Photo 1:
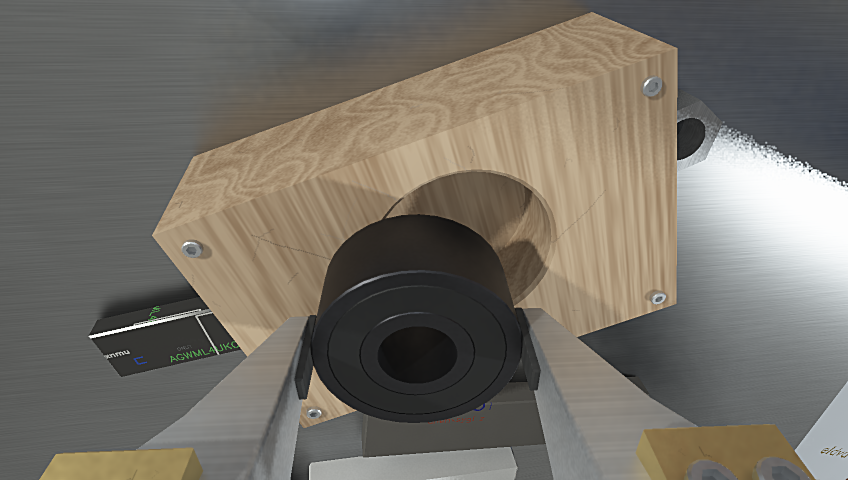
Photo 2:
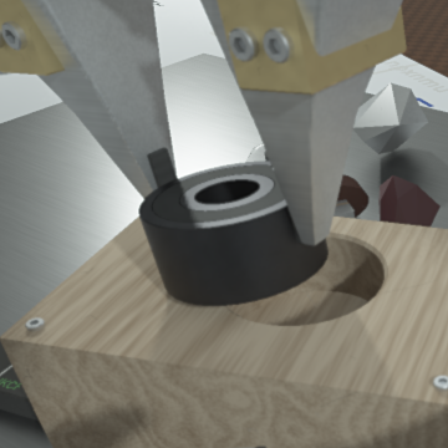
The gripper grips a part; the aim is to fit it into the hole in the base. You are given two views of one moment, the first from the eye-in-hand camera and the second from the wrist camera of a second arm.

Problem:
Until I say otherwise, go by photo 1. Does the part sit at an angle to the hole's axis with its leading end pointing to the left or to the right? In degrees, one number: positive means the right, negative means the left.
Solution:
6
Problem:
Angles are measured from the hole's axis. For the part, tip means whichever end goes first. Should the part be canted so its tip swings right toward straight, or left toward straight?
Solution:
Left
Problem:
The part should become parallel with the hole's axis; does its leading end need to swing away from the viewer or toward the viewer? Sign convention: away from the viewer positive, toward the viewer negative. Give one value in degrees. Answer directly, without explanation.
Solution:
-3
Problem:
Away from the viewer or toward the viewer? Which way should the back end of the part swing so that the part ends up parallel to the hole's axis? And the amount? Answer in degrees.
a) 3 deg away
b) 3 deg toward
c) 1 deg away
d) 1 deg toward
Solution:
a
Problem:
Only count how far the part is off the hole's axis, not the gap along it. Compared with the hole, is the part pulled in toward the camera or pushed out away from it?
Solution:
Pushed out
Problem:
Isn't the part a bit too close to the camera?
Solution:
No
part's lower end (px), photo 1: (415, 292)
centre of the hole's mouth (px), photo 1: (464, 256)
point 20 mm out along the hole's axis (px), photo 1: (487, 315)
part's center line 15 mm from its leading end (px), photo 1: (416, 339)
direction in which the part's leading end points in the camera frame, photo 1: [-0.03, -0.54, 0.84]
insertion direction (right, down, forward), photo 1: [-0.16, -0.56, 0.82]
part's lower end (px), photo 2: (247, 264)
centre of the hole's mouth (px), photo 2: (303, 274)
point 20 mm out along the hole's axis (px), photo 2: (292, 205)
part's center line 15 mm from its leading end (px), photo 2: (232, 209)
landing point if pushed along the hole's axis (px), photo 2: (250, 274)
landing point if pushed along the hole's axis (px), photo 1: (413, 283)
